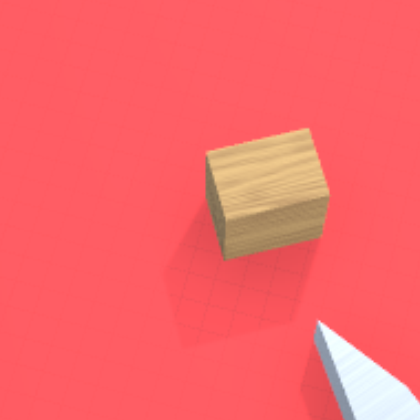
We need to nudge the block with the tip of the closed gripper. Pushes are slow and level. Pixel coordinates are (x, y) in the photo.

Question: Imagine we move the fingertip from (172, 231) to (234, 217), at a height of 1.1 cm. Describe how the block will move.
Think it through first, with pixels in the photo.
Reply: In the photo, it goes mostly right.
The center of mass is at (265, 195). Projected to the push's height, it's at (264, 208).
The push's line passes through the center of mass.
Pushing right, through the center of mass, slides it with almost no turn.
Answer: It slides along with almost no turn.
